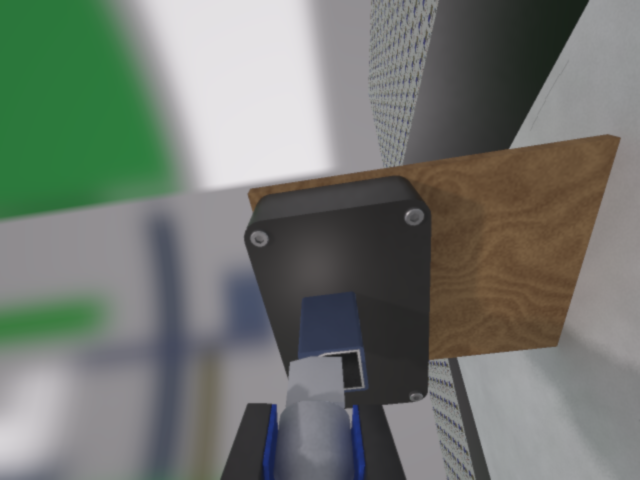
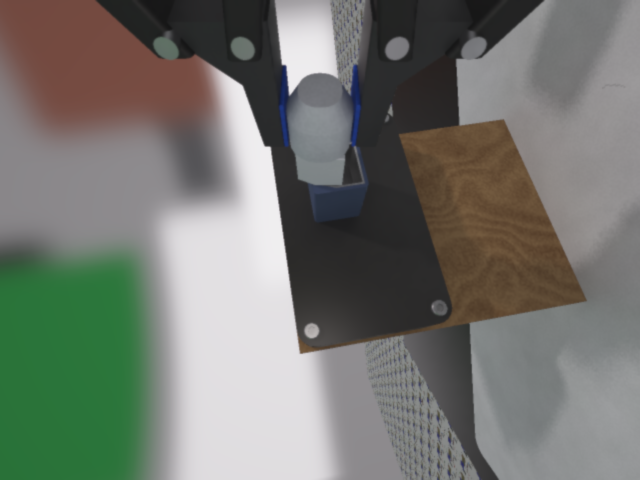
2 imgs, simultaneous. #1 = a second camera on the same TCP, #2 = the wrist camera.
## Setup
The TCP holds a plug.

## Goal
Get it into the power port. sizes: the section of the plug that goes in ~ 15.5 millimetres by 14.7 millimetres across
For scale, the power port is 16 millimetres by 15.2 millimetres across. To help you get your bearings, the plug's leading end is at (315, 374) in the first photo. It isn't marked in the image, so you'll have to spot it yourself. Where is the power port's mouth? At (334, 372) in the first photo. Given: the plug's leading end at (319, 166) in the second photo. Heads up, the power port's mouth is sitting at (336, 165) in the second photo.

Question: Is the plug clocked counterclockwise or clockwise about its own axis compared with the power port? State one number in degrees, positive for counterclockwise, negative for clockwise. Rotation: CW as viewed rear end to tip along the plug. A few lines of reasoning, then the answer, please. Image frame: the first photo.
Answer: Across its tip, its midline runs from (290, 374) to (340, 374)
Matched to the power port, that would run from (291, 377) to (339, 371)
So it's rolled about 10° clockwise
So: -10
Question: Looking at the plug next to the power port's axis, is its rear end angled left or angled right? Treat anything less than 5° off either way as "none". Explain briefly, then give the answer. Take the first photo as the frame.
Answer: Tip at (315, 374)
20 mm back along its center line: (314, 443)
If it were straight, that would be at (314, 445)
The difference has a component of 0.2 px left
At about 4.11 px/mm, that's 0.2 / 4.11 = 0.0 mm
Its rear end leans asin(0.0 / 20) = 0° that way
So: none
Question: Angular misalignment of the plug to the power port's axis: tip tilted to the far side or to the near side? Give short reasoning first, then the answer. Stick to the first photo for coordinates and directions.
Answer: If it were straight, the plug would be seen about 53° from end-on
It's seen about 51° from end-on
Its rear end leans 53 - 51 = 2° to the near side, so its tip points to the far side
So: Far side
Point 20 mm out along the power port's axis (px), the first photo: (338, 442)
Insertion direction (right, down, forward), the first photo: [0.00, -0.50, 0.87]
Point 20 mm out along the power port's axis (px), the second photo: (340, 126)
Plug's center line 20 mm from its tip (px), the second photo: (319, 125)
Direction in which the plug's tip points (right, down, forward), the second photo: [0.00, 0.37, 0.93]
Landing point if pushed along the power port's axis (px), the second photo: (319, 166)
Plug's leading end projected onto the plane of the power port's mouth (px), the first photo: (315, 373)
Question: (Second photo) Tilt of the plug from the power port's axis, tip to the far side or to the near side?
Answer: Near side
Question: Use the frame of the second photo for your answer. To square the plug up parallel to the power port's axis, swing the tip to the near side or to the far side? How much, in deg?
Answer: 2° to the far side
